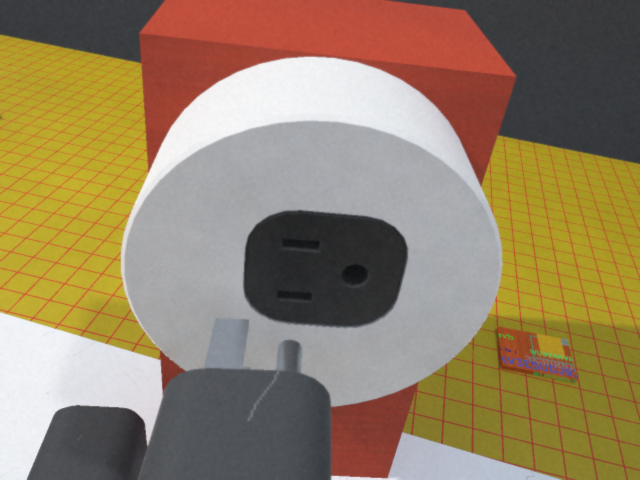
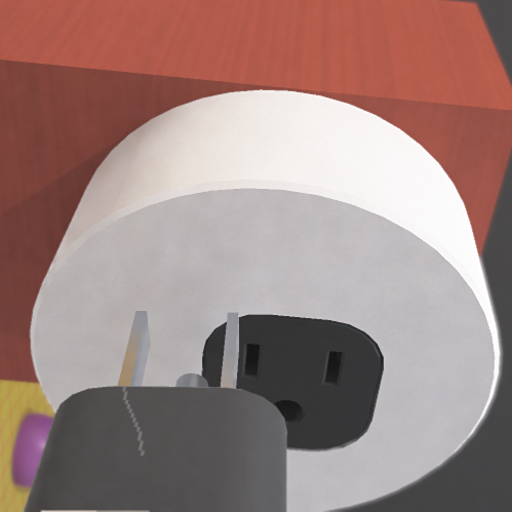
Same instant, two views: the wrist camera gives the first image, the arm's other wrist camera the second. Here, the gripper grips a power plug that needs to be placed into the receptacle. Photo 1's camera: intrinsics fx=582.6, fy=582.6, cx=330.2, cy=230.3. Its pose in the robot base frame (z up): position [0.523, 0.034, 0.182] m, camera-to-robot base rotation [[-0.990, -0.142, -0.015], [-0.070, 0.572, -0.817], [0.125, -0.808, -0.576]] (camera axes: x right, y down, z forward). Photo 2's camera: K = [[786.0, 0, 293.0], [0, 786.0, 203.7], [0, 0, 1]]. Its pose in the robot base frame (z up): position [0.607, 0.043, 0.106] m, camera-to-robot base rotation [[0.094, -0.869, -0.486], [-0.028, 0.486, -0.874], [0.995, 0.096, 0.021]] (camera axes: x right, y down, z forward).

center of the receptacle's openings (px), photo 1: (324, 273)
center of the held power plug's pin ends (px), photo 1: (260, 345)
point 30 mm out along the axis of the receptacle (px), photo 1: (327, 403)
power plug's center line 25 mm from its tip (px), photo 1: (245, 456)
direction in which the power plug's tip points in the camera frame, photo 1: [0.00, -0.55, 0.84]
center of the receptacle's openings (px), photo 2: (289, 387)
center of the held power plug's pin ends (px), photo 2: (190, 353)
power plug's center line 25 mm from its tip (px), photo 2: (168, 502)
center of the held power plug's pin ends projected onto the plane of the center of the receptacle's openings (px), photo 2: (195, 328)
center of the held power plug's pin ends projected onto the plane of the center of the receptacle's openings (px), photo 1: (262, 326)
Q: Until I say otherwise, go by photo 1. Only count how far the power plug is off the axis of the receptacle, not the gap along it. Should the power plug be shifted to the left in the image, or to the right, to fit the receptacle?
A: It should be shifted to the right.
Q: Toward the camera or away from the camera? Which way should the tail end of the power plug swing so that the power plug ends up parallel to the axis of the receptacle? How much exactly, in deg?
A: away, 2°
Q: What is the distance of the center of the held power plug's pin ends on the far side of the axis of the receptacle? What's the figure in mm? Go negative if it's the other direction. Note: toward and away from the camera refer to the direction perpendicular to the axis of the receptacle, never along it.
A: 14.6
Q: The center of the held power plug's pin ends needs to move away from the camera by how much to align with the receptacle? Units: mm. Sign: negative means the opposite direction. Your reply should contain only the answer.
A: -14.6
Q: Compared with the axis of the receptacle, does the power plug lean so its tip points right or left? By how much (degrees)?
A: right, 1°
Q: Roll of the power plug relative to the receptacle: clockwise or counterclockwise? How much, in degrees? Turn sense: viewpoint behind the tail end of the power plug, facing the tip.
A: counterclockwise, 4°
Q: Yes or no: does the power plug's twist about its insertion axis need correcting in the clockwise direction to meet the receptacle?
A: Yes
